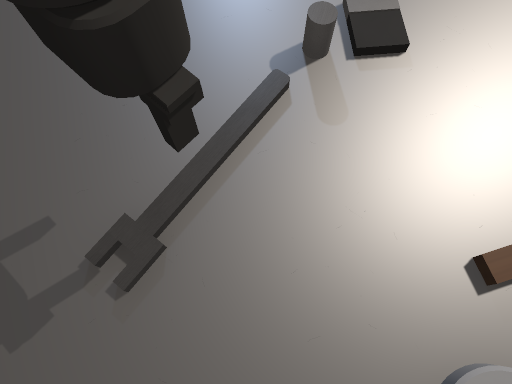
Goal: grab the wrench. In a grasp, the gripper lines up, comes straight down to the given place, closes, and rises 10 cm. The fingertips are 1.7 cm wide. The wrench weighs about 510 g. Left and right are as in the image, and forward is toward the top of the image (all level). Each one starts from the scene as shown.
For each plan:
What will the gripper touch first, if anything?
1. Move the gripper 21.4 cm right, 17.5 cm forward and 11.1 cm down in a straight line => The steel cylinder
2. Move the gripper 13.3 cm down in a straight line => The table
